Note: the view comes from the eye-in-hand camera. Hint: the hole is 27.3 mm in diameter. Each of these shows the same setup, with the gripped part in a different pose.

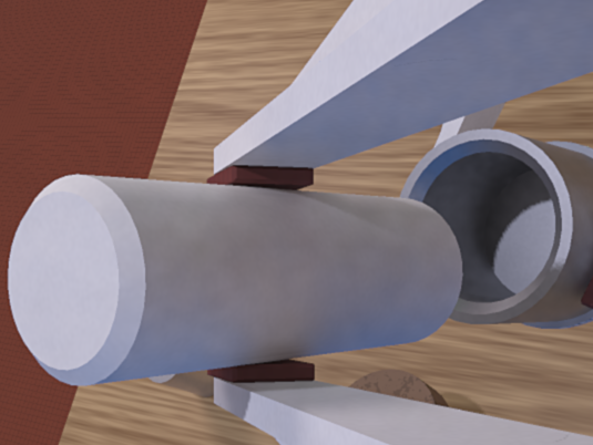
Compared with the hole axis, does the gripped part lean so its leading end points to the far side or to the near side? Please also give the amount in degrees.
Near side, 0.9°

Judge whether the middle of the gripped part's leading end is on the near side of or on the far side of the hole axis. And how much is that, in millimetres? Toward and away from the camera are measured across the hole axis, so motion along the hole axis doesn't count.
Near side, 0.7 mm

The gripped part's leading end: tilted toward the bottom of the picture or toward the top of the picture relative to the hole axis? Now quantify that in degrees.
Up, 2.2°

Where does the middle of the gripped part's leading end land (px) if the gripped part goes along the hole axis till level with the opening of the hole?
(477,273)

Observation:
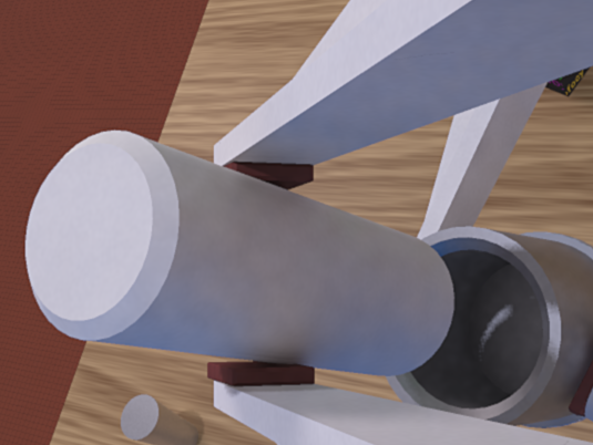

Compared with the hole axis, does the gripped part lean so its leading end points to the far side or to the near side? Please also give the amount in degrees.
Far side, 2.6°

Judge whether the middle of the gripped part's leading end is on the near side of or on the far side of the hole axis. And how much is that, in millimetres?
Far side, 4.2 mm

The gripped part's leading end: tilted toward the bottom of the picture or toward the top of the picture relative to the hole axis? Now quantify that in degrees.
Down, 5.5°

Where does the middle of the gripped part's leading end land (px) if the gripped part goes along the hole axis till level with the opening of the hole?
(440,307)

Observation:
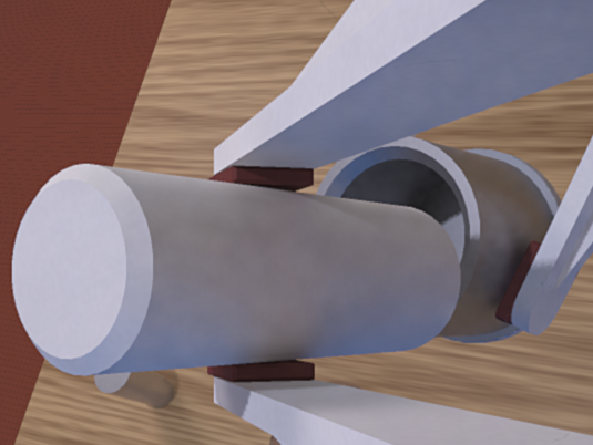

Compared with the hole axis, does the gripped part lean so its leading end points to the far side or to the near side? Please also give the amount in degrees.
Near side, 0.3°

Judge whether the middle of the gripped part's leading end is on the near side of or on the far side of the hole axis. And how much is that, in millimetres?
Near side, 8.4 mm

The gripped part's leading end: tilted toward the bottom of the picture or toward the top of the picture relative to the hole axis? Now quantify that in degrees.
Up, 0.6°

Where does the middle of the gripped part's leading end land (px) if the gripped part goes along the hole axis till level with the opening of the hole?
(427,279)

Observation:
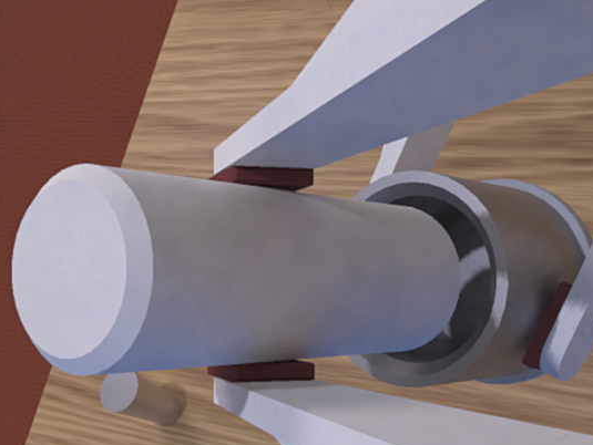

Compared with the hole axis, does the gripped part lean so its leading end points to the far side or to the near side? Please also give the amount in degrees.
0.0°

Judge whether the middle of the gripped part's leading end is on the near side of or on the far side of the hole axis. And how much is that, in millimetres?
0.0 mm

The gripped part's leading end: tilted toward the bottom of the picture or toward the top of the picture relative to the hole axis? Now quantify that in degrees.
0.0°

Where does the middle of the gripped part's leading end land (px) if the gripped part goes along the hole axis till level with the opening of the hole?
(407,278)

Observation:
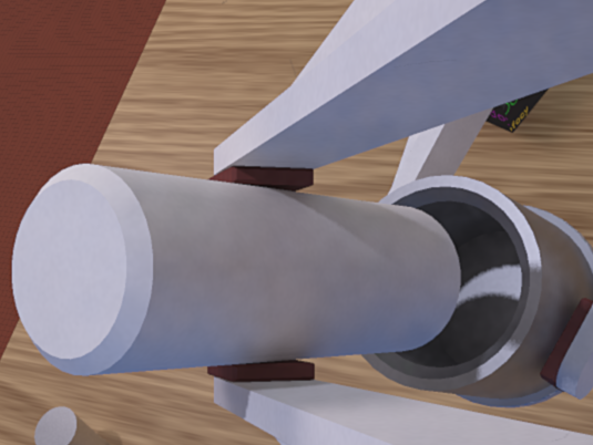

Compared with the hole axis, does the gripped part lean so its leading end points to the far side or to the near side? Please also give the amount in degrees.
Near side, 3.5°

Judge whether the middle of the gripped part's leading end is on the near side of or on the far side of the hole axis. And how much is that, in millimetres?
Far side, 3.8 mm

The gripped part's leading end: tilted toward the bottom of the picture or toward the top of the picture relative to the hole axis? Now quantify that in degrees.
Up, 8.7°

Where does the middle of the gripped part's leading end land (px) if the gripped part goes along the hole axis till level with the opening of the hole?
(412,281)

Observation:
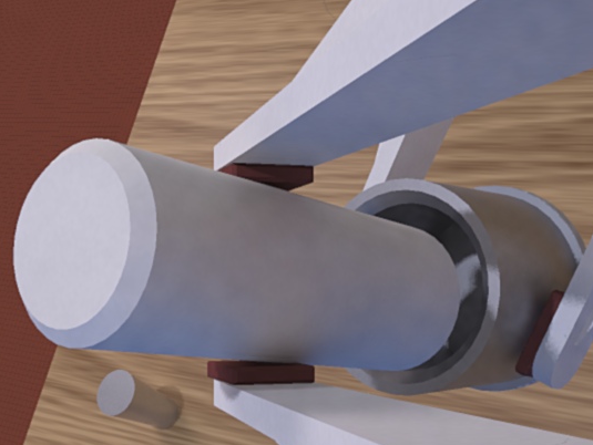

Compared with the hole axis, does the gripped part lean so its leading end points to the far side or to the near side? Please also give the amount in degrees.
Far side, 0.2°

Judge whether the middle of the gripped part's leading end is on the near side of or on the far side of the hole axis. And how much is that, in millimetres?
Near side, 0.9 mm

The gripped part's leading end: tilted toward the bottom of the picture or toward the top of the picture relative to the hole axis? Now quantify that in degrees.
Down, 5.4°

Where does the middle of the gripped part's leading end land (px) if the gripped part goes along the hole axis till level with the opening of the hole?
(404,299)

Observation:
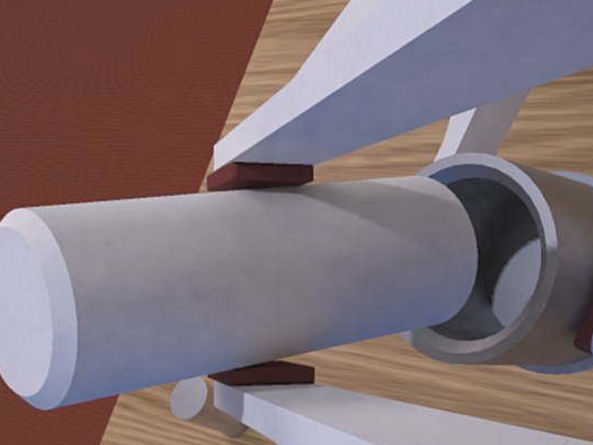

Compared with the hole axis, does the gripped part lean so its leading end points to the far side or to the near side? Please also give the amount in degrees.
Near side, 6.0°

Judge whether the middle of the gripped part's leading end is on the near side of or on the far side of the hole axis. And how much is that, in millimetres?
Near side, 2.3 mm

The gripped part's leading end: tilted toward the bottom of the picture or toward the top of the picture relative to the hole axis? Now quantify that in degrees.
Up, 12.1°

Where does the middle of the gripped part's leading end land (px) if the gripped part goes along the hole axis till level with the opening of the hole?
(471,257)

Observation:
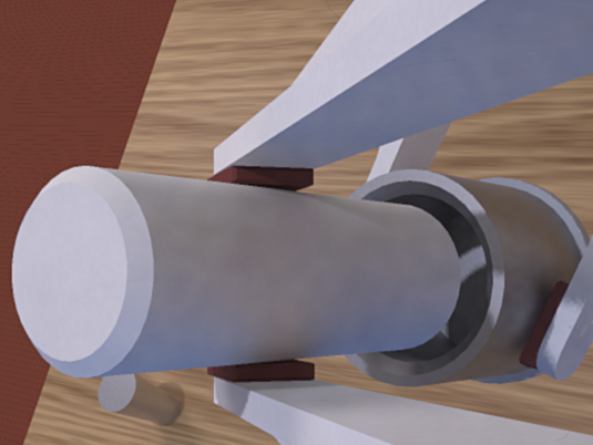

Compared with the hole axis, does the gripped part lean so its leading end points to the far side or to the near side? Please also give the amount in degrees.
Far side, 0.1°

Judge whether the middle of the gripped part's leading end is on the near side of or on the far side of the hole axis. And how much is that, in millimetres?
Near side, 0.2 mm

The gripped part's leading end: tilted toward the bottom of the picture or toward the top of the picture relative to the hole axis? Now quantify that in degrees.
Up, 0.5°

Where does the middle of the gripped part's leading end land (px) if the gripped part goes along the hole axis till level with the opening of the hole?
(404,277)
